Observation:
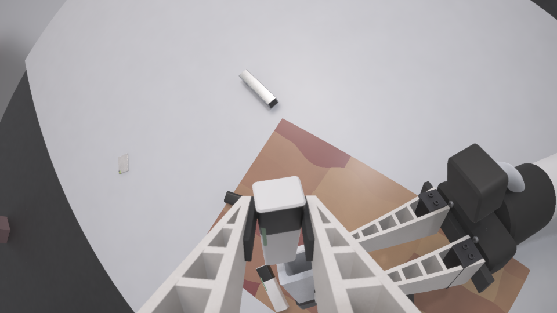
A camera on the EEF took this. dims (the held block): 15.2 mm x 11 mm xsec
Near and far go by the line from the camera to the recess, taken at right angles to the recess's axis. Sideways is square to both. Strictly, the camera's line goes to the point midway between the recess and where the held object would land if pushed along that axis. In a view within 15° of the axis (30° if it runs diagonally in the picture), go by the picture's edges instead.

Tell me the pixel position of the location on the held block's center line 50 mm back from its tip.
(278, 207)

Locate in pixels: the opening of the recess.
(298, 262)

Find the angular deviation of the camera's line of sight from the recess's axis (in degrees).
30°

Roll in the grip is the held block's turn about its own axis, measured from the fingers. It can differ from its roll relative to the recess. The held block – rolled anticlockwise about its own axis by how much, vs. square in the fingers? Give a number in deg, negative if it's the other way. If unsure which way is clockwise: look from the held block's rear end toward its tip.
+10

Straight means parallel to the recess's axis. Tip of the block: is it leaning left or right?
Left.

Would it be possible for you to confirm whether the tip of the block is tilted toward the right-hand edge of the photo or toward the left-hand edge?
It is tilted toward the left-hand edge.

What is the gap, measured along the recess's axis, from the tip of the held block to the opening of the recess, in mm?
17 mm

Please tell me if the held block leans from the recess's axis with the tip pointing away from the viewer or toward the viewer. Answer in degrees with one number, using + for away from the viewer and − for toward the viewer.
+19

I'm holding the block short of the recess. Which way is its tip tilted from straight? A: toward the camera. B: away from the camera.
B

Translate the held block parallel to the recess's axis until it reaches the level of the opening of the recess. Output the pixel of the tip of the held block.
(289, 267)

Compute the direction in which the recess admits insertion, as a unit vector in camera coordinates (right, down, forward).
[0.34, 0.71, 0.62]

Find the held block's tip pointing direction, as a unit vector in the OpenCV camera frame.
[0.01, 0.61, 0.79]

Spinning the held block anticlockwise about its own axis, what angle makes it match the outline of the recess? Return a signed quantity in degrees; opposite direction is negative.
+1
